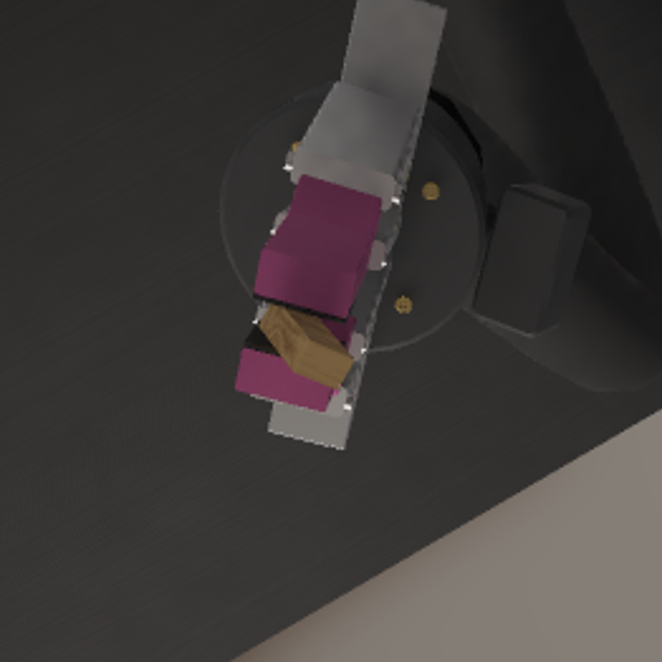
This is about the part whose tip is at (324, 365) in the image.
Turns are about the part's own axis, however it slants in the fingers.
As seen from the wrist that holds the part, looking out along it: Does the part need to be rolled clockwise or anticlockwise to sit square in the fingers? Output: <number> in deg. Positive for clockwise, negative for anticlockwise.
16.2
